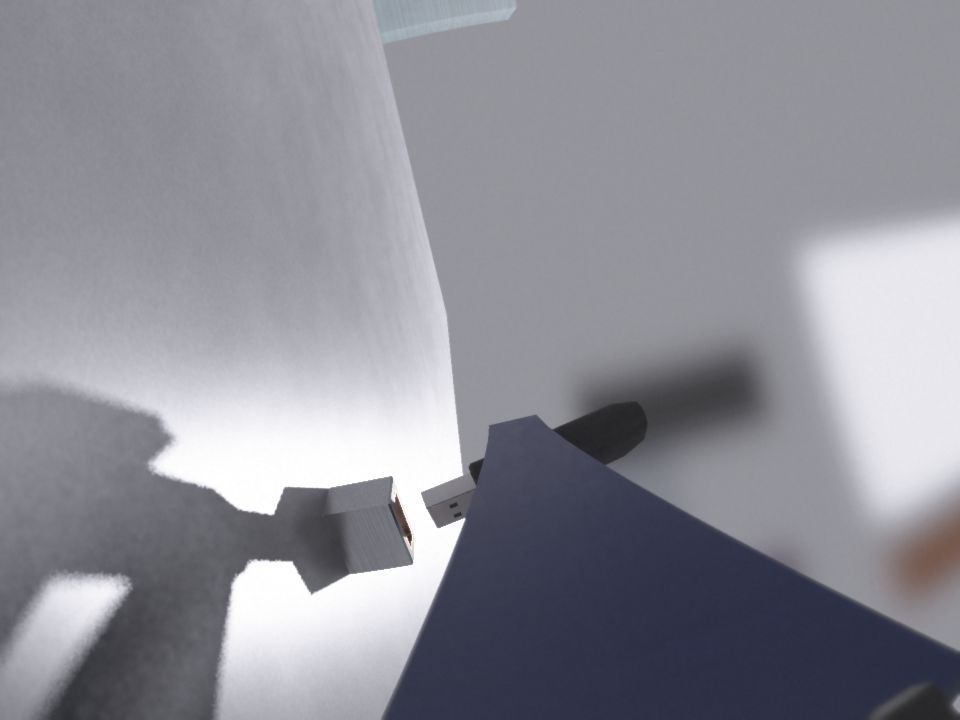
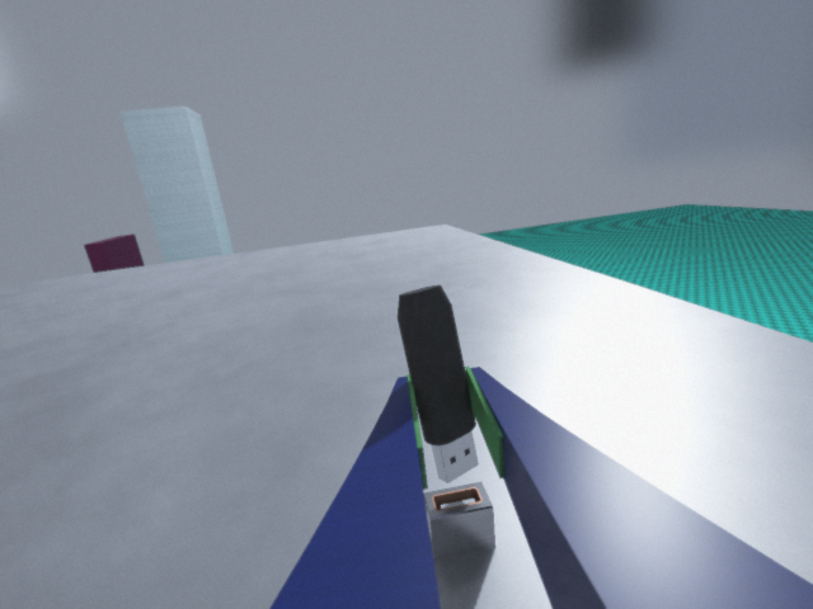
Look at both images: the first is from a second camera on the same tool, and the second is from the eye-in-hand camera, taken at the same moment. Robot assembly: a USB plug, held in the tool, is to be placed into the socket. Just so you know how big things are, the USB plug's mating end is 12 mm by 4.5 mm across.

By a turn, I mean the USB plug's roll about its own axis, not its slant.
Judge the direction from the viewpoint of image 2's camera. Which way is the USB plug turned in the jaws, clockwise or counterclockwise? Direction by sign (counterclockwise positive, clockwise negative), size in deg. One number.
30
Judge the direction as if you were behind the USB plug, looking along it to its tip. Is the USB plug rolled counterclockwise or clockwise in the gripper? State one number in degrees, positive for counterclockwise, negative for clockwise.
30
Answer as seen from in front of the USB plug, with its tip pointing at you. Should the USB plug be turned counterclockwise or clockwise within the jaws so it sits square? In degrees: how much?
30° counterclockwise
